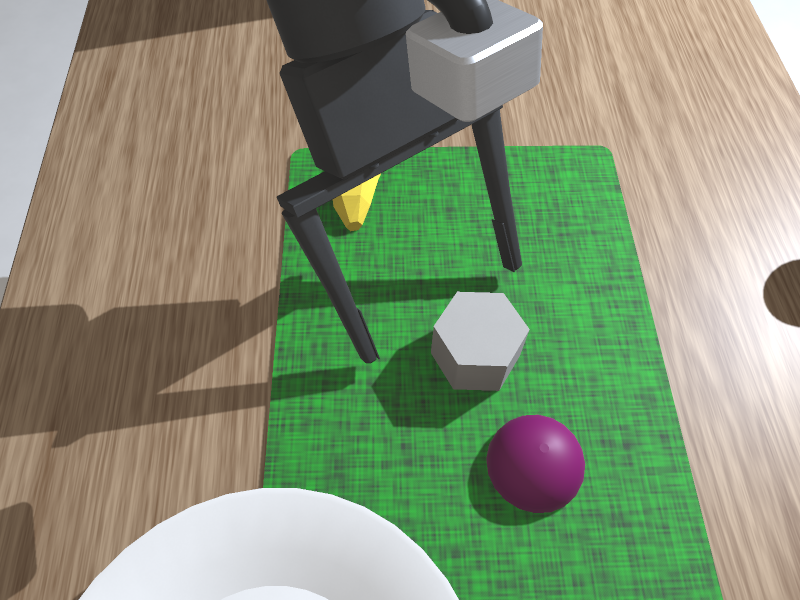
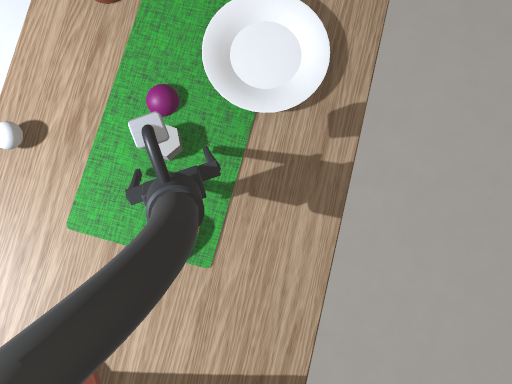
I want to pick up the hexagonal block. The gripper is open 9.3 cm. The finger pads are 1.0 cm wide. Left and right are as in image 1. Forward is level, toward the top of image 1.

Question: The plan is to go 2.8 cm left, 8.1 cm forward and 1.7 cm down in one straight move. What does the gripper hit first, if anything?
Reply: The table
